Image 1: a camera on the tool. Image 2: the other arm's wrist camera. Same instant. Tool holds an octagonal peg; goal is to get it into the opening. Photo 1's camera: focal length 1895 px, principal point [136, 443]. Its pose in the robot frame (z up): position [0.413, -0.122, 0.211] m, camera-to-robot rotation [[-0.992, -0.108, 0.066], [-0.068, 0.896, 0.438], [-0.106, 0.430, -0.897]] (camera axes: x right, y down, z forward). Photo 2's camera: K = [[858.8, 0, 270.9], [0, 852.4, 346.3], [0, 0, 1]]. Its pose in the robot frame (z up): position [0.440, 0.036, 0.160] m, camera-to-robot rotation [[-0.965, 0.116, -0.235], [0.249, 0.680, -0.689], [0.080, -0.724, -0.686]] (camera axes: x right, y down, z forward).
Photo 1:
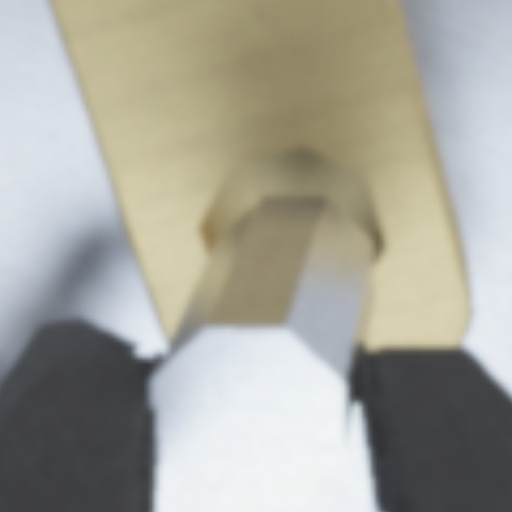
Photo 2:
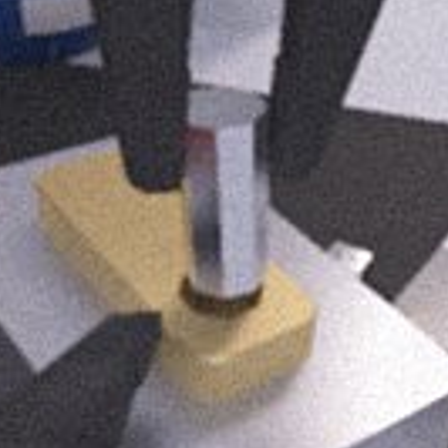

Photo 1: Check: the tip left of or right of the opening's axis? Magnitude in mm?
0.5 mm right

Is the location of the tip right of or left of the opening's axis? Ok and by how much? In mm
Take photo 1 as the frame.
0.5 mm right

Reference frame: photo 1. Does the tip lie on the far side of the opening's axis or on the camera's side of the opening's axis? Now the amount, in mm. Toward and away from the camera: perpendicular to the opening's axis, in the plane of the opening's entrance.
1.2 mm to the far side

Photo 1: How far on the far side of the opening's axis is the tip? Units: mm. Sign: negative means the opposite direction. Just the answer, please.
1.2
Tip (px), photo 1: [294, 273]
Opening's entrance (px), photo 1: [291, 237]
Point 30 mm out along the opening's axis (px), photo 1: [276, 390]
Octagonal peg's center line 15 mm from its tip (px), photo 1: [273, 341]
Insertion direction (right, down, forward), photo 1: [0.11, -0.43, 0.90]
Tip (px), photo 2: [226, 272]
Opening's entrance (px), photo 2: [221, 289]
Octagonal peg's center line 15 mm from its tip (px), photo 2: [223, 194]
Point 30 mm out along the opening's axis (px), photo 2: [229, 129]
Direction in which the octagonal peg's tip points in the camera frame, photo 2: [0.00, 0.73, 0.68]
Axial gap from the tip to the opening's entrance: 4.7 mm
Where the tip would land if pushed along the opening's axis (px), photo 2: [225, 294]
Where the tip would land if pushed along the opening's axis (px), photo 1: [296, 252]
